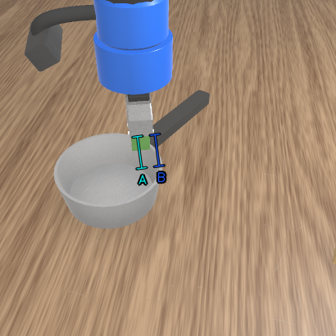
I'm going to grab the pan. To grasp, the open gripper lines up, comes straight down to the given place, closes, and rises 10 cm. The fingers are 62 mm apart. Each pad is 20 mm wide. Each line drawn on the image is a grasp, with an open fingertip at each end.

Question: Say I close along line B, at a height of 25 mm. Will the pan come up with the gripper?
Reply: No.
